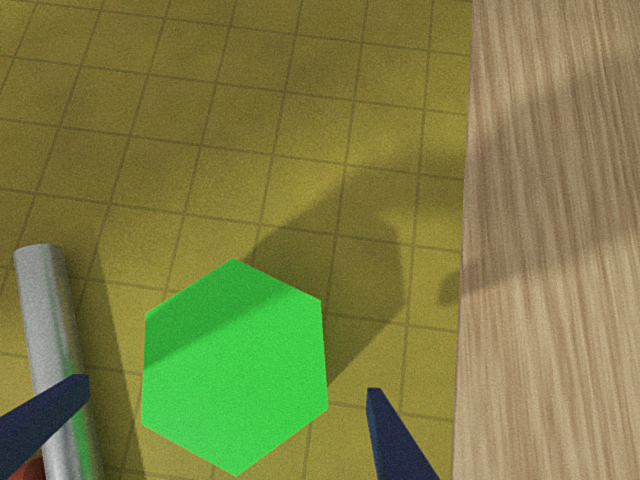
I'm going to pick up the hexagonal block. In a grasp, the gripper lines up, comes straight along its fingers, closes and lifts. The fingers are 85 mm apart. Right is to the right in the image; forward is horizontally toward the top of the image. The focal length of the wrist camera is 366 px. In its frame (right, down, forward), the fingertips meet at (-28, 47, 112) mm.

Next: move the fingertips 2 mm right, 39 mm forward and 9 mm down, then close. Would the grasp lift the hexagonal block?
No
